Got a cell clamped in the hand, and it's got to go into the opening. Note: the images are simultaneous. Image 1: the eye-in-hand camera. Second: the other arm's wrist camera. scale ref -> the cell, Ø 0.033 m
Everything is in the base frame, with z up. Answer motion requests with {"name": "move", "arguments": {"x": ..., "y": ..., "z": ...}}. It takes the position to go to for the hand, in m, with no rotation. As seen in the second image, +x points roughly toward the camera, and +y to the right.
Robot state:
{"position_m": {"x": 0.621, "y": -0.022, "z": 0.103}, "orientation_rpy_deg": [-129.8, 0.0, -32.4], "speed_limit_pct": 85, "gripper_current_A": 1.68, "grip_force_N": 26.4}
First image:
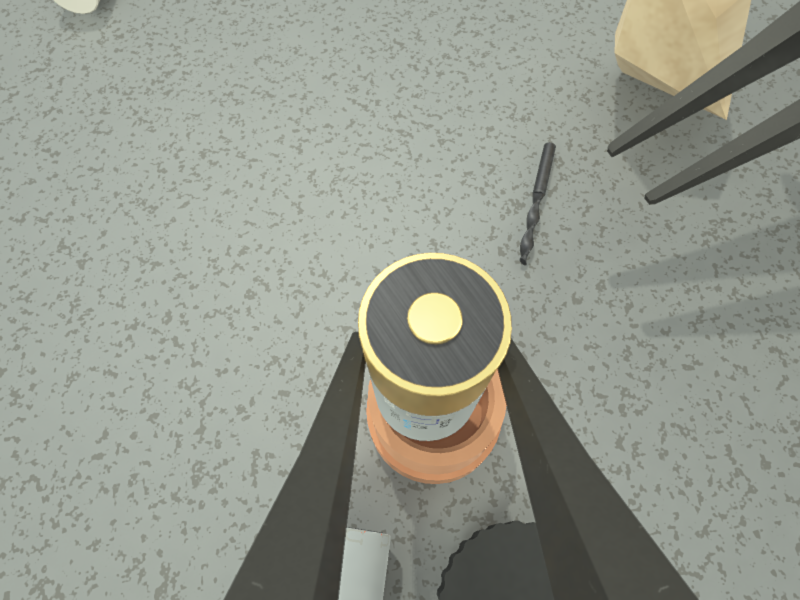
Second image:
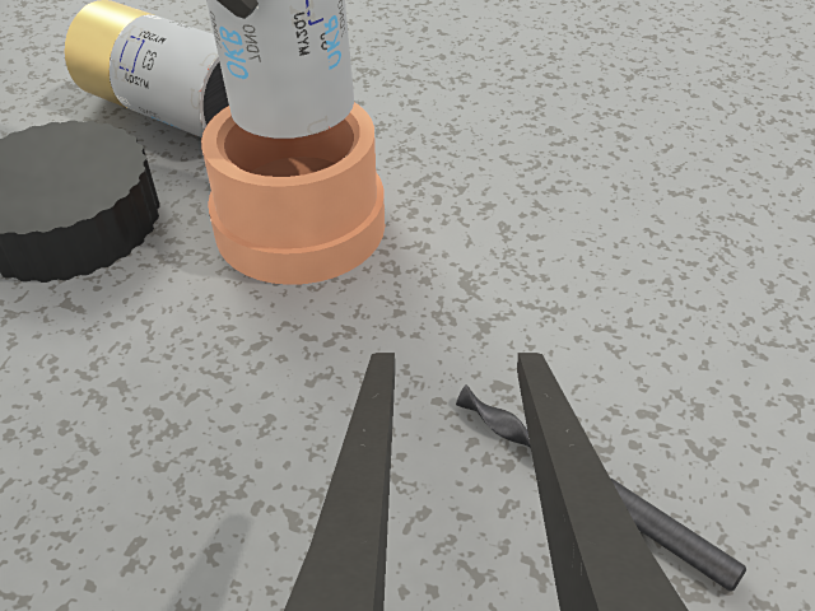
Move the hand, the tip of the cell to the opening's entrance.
{"name": "move", "arguments": {"x": 0.624, "y": -0.024, "z": 0.096}}
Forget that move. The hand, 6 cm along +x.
{"name": "move", "arguments": {"x": 0.681, "y": -0.022, "z": 0.103}}
